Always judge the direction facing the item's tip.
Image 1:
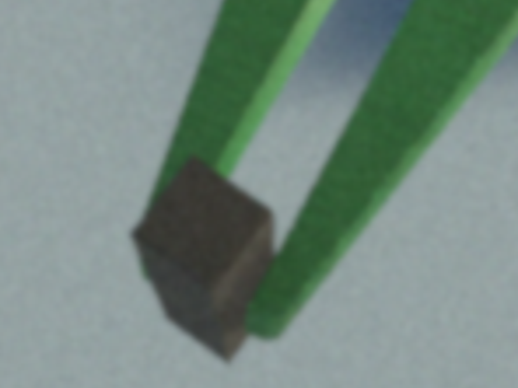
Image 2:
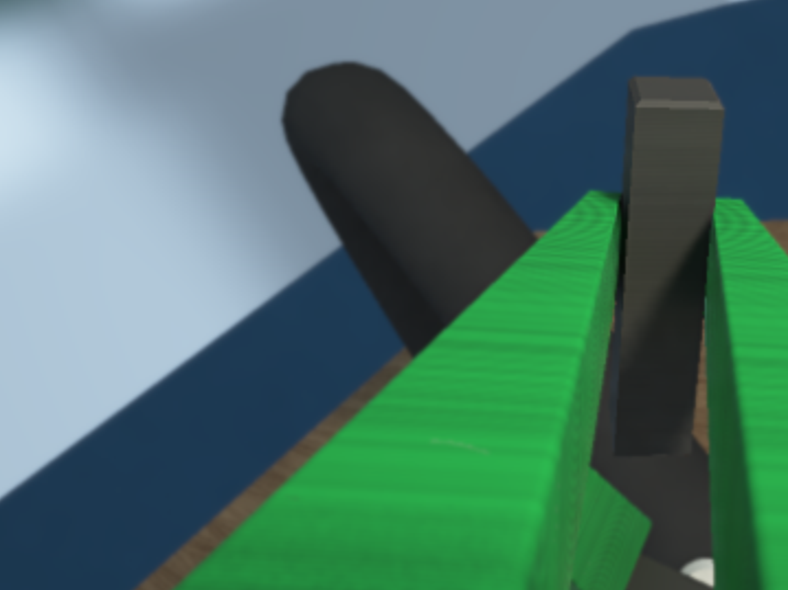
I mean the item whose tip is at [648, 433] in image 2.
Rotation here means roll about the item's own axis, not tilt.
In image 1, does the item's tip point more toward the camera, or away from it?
toward
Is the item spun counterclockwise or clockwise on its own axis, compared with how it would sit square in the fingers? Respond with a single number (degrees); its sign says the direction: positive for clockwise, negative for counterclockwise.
8
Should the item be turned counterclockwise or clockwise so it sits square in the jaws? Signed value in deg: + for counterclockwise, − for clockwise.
8
